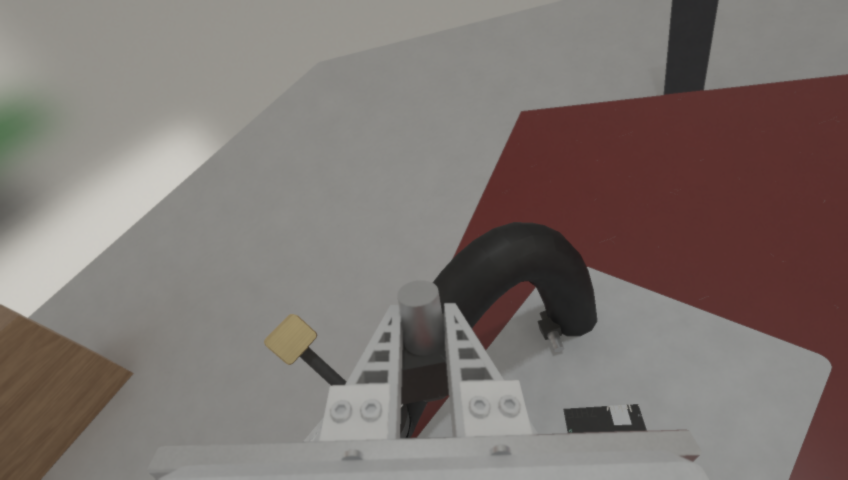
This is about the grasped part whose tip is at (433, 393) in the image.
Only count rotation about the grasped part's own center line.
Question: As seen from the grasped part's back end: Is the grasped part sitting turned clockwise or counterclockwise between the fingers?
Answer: Counterclockwise
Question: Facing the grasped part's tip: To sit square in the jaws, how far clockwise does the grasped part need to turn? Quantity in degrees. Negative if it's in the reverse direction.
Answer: -7
